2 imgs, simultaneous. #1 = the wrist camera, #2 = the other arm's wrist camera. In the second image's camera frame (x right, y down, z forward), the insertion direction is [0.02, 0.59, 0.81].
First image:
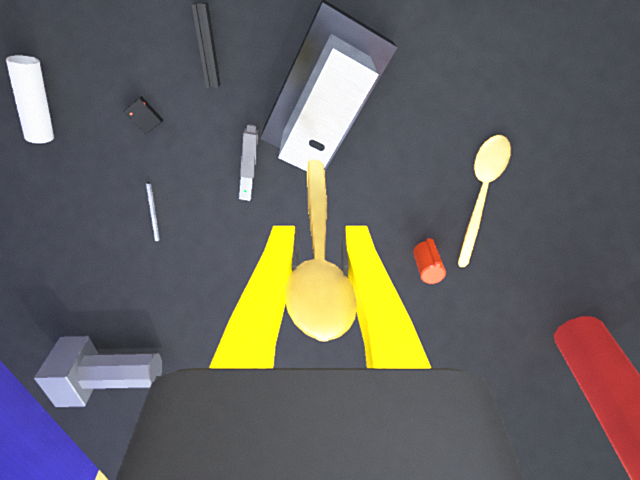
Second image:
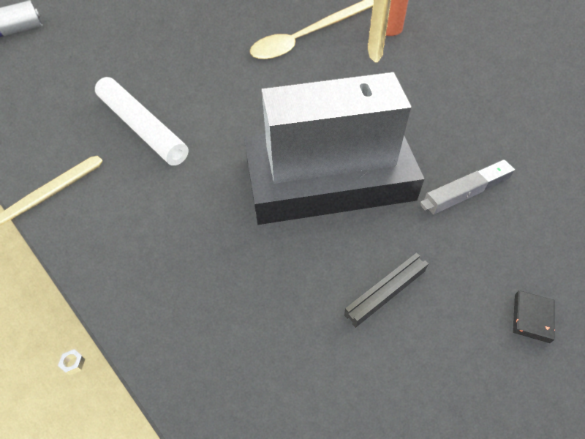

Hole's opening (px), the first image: (316,145)
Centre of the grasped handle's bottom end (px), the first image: (315,160)
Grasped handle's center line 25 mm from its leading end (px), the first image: (316,181)
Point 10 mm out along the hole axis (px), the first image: (316,152)
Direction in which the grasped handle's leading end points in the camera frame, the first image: [-0.03, -0.61, 0.79]
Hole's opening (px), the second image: (365,89)
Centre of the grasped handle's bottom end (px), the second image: (374,59)
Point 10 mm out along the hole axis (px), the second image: (368,73)
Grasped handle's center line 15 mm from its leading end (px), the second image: (377,30)
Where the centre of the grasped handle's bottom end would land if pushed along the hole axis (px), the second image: (369,89)
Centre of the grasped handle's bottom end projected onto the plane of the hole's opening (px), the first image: (315,148)
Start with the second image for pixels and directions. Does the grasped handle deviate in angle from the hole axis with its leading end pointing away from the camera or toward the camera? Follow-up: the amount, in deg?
1° toward
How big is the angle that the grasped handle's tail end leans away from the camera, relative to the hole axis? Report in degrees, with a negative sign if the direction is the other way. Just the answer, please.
1
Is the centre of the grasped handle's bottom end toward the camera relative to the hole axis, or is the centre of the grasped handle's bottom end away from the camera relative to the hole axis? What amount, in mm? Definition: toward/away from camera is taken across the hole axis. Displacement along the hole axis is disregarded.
1 mm away
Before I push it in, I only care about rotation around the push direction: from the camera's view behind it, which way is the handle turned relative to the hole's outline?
Counterclockwise
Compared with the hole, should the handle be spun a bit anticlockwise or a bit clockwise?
clockwise
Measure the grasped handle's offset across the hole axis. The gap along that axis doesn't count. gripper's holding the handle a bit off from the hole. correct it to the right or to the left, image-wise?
to the left
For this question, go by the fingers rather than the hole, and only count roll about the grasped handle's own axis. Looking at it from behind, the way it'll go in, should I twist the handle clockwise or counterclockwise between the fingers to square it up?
counterclockwise
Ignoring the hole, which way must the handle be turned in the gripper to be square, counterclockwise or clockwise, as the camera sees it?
It must be turned counterclockwise in the gripper.
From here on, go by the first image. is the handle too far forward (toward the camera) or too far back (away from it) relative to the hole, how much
too far back, 2 mm
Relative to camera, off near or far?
Far
